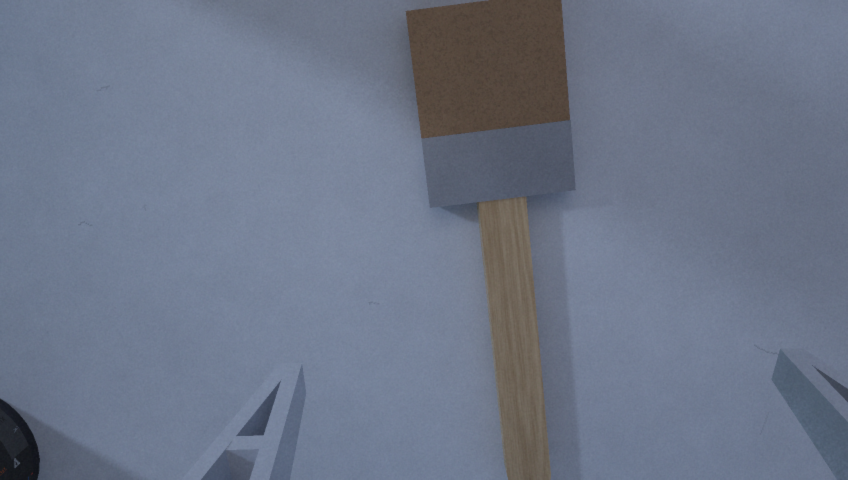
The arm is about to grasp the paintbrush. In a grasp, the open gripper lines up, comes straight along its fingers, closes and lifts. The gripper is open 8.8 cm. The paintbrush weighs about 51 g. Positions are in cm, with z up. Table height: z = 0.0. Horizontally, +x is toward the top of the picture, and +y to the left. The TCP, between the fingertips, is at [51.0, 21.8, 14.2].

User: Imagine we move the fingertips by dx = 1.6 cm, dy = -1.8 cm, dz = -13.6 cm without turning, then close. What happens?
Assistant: It's held firmly, and lifts cleanly.
